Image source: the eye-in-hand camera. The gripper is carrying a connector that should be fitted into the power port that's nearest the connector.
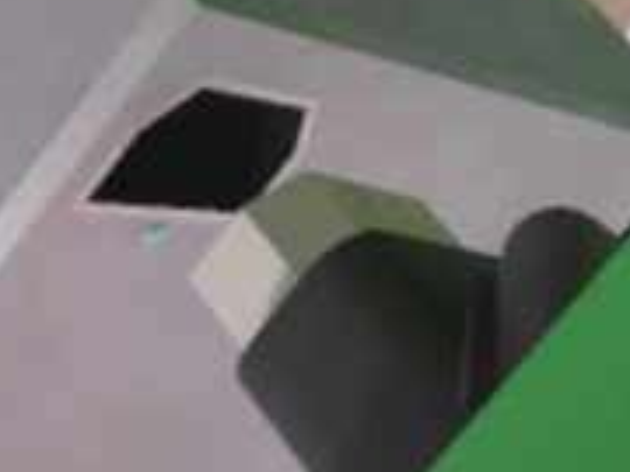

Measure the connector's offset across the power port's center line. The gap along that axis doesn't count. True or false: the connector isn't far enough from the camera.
False
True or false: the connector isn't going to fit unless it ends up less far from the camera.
True
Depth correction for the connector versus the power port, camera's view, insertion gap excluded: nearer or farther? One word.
nearer
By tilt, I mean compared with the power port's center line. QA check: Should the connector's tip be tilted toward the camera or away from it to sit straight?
The tip should be tilted 9° toward the camera.
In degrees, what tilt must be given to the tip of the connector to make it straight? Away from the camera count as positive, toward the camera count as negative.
-9°
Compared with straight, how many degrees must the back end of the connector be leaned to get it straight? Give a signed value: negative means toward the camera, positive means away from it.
+9°
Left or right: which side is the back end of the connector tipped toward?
Left
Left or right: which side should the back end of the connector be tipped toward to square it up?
Right
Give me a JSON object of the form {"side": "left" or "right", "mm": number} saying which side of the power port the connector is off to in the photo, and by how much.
{"side": "right", "mm": 2}
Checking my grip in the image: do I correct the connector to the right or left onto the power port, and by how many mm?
Left, 2 mm
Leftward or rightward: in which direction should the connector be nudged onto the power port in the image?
Leftward
